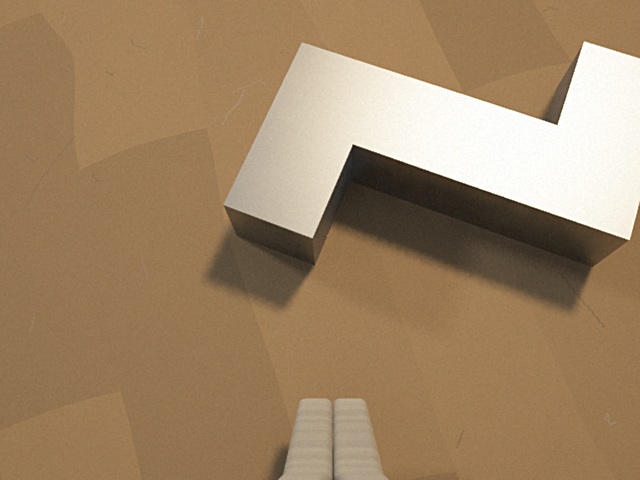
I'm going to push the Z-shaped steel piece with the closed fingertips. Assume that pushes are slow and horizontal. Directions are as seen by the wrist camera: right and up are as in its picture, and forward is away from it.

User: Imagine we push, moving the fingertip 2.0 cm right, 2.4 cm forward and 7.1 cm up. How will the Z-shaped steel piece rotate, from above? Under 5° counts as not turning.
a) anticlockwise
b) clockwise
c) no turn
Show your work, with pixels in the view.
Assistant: The push goes from [332, 439] to [406, 139].
In the view, it goes mostly up.
The center of mass is at [447, 155].
The push's line passes left of the center of mass.
Pushing up, left of the center of mass, turns it clockwise.
Answer: b

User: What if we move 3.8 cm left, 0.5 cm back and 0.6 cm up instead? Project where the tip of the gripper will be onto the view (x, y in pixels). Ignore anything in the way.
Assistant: [158, 421]
